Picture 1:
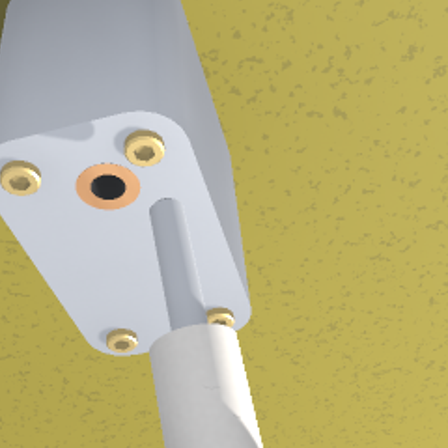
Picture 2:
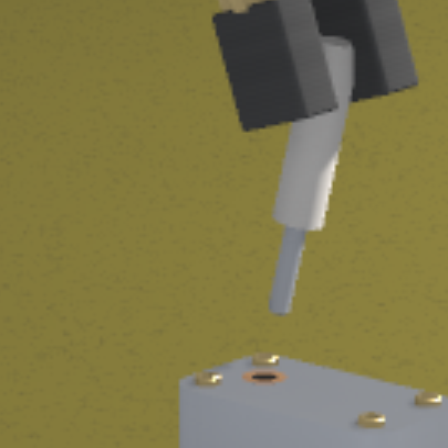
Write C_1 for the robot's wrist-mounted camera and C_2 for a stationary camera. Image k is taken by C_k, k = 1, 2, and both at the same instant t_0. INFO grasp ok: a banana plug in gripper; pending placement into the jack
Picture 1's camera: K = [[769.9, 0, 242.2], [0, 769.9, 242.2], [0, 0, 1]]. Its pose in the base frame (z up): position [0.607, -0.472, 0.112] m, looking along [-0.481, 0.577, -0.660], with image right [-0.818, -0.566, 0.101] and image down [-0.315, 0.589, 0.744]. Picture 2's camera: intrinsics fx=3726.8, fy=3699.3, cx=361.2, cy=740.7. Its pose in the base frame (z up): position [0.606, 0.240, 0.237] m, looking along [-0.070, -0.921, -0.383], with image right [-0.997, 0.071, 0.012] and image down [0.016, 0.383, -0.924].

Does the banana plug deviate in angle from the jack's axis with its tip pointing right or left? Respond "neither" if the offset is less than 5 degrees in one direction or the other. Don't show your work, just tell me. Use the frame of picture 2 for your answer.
Left
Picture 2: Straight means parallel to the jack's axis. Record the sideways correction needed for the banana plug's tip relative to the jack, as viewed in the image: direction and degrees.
Right, 11°
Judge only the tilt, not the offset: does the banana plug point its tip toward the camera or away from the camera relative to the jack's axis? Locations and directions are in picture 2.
Away
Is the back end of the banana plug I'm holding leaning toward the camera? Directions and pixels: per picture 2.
Yes.
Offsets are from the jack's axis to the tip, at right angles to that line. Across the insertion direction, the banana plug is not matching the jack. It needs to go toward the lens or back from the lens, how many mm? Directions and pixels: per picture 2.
Toward the lens, 9.1 mm.
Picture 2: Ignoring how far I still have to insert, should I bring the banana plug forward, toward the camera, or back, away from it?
I should bring it forward.
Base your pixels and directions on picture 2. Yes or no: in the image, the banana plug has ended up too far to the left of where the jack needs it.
No
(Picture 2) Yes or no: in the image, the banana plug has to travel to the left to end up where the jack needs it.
Yes
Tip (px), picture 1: (165, 205)
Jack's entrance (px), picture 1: (108, 187)
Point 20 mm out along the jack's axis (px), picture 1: (105, 311)
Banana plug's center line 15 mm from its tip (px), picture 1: (188, 319)
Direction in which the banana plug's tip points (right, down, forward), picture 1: [-0.21, -0.83, 0.51]
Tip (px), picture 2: (278, 312)
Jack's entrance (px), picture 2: (264, 377)
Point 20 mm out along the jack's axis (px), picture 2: (264, 270)
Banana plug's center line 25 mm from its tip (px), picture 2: (305, 184)
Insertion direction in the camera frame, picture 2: [-0.01, 0.92, 0.38]
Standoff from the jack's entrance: 9.6 mm
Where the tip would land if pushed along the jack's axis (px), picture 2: (277, 362)
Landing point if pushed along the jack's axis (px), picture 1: (162, 150)
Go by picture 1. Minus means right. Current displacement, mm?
-6.9 mm
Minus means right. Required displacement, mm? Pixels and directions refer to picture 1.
6.9 mm
